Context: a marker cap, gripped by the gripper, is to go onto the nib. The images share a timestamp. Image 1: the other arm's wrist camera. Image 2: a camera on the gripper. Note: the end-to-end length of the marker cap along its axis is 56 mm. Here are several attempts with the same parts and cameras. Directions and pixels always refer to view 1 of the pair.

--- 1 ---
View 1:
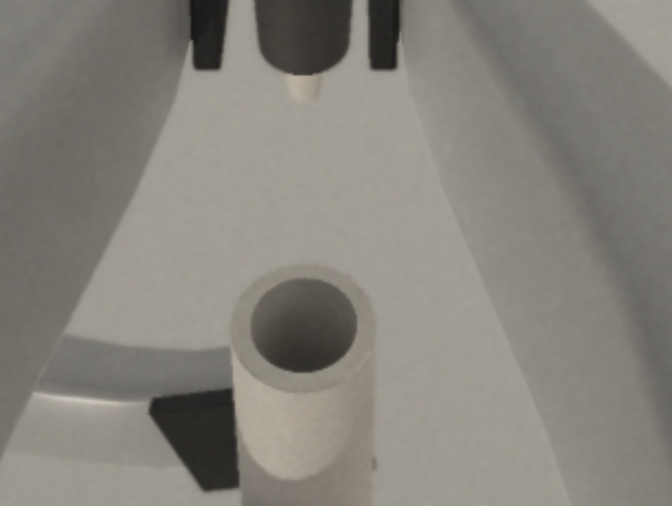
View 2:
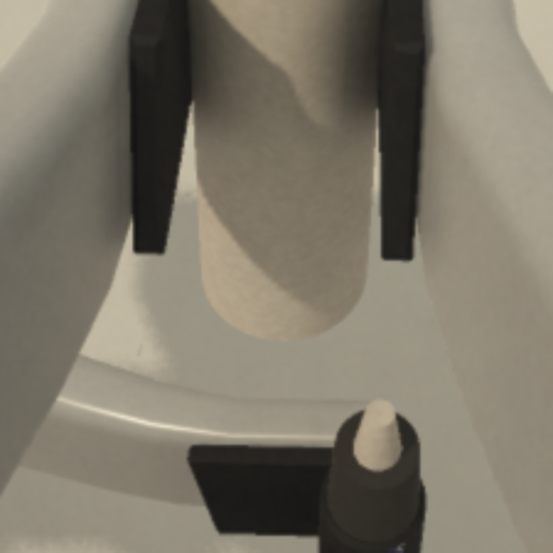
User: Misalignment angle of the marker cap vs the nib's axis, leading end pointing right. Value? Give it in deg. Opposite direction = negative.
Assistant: 0

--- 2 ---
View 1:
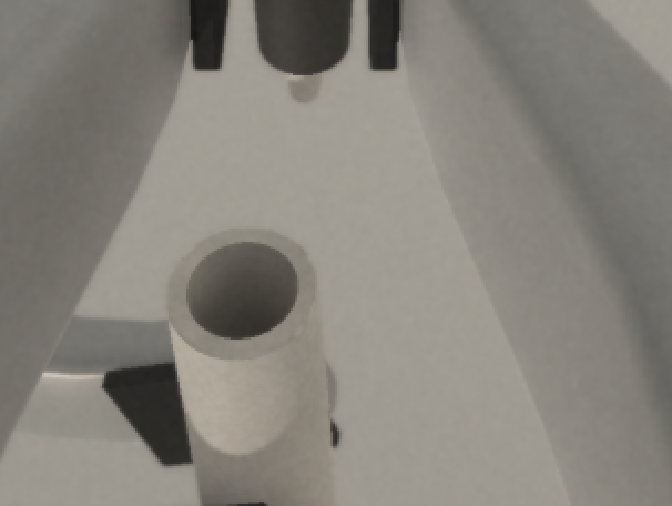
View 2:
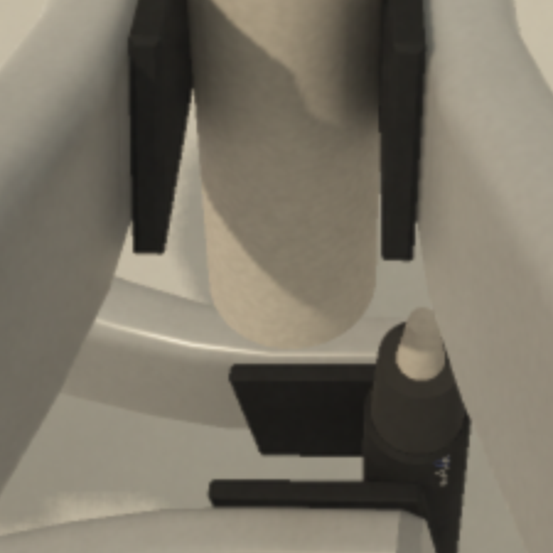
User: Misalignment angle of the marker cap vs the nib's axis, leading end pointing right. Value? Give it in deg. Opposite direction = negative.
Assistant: -3

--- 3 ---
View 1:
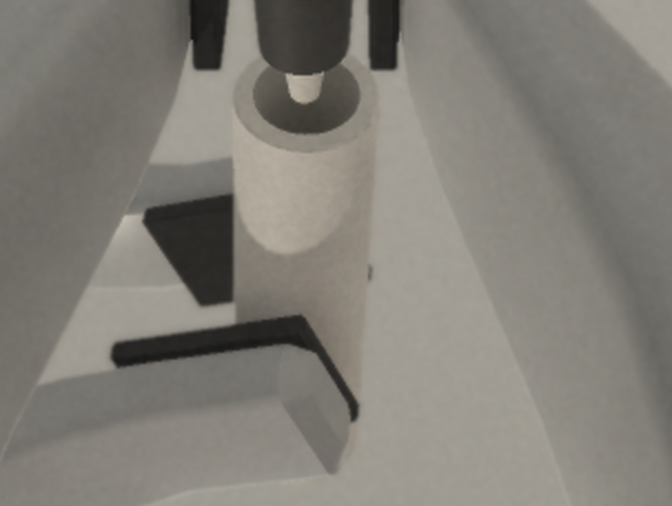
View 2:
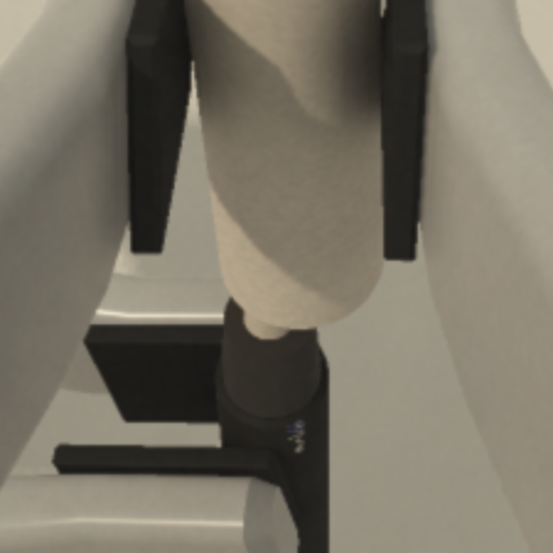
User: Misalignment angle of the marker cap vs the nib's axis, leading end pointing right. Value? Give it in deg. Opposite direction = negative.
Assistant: 2
